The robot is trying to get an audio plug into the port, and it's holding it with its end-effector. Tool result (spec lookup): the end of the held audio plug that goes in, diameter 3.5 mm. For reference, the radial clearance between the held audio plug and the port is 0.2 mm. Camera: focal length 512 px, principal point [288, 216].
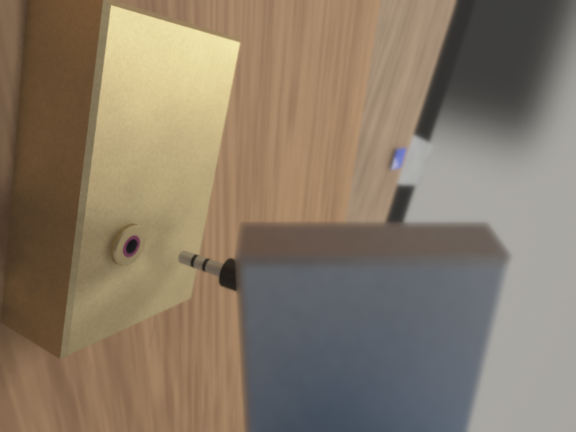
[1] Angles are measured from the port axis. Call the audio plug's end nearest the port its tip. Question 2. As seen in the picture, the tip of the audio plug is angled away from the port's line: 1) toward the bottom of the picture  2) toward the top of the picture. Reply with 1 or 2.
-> 1

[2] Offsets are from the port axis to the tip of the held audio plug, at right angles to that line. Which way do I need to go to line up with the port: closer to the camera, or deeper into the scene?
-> Closer to the camera.

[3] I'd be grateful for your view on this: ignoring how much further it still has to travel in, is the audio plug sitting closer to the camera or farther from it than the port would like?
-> farther

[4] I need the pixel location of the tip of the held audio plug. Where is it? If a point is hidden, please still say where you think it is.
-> [180, 256]

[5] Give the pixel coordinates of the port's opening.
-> [131, 246]

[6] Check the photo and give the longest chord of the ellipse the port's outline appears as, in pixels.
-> 16

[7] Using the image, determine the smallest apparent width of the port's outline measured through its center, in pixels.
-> 10

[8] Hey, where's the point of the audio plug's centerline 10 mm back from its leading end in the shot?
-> [213, 267]

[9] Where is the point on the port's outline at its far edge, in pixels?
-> [136, 248]

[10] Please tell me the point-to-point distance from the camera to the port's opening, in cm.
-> 13.2 cm

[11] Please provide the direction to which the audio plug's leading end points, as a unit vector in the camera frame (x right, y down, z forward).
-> [-0.90, -0.26, 0.34]

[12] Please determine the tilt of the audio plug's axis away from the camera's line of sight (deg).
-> 60

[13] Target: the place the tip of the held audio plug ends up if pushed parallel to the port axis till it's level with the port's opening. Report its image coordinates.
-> [160, 247]

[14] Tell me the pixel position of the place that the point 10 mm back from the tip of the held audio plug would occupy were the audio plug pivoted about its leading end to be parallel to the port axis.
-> [211, 269]
